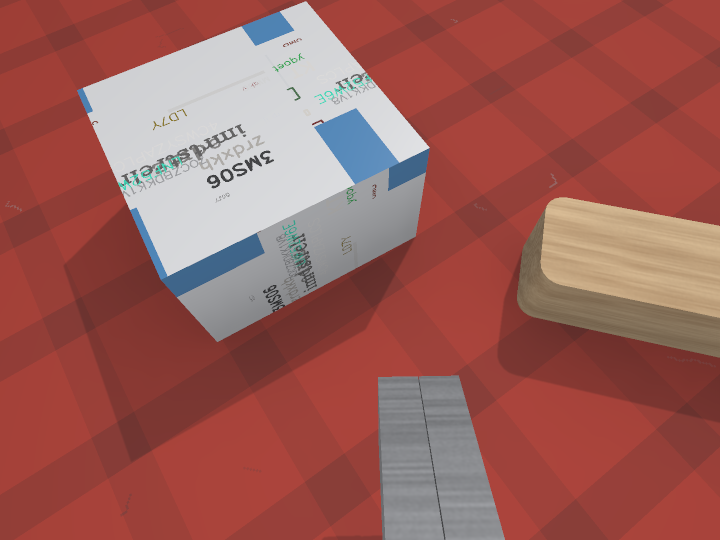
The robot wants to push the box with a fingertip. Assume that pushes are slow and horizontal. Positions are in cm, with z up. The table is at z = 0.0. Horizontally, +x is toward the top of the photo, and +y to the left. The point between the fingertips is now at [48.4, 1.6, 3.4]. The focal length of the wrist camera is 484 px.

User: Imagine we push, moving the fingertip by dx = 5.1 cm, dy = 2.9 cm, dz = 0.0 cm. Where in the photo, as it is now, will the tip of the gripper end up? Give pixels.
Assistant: [294, 205]

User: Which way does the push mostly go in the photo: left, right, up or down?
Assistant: up

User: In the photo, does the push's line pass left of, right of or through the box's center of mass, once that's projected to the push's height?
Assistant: Through it

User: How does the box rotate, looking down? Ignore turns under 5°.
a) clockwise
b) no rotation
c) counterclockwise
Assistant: b
